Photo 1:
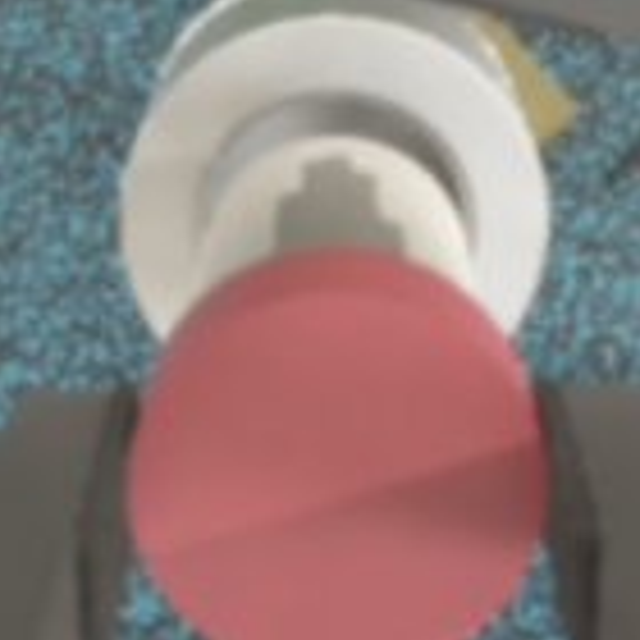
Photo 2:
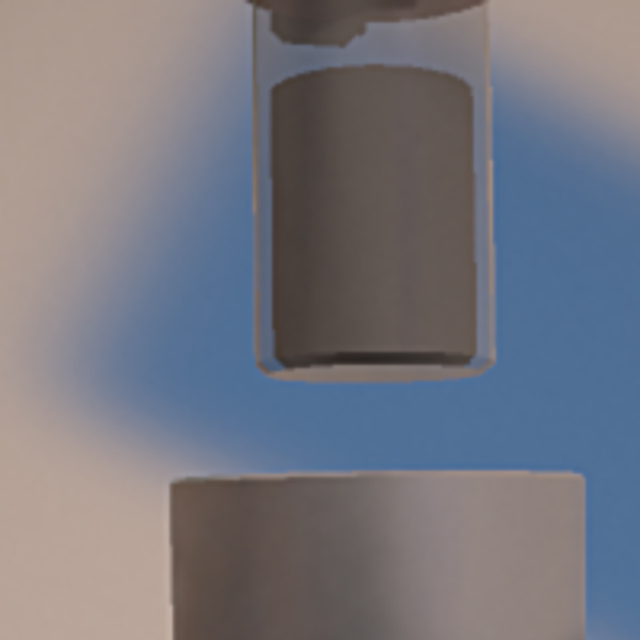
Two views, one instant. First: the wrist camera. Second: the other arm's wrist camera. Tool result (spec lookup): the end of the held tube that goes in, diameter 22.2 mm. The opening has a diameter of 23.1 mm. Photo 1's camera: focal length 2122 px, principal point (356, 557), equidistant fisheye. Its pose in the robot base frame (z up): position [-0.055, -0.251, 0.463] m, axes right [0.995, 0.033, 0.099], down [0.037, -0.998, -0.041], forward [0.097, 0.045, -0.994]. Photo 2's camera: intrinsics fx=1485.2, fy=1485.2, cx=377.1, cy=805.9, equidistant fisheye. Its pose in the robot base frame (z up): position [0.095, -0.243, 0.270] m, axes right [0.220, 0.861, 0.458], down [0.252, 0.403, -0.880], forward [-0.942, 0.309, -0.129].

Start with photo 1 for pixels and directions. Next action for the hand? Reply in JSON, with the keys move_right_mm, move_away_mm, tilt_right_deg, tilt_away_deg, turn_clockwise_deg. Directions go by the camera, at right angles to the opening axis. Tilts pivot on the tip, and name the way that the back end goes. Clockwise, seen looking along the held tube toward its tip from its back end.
{"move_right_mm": 0.0, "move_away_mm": 0.0, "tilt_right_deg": 0, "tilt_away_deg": 0, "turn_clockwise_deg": 0}
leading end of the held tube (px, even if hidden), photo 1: (334, 260)
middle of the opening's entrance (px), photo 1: (333, 229)
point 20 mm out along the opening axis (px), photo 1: (334, 300)
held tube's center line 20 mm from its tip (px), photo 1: (335, 340)
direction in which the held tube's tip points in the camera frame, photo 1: [-0.01, -0.43, 0.90]
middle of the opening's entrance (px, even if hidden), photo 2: (376, 474)
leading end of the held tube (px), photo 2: (375, 374)
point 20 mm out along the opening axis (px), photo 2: (373, 262)
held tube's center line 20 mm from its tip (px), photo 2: (372, 164)
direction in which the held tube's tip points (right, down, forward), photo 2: [0.01, 0.98, 0.20]
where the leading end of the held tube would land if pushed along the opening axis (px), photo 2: (376, 474)
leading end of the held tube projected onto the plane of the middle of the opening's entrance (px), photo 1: (333, 229)
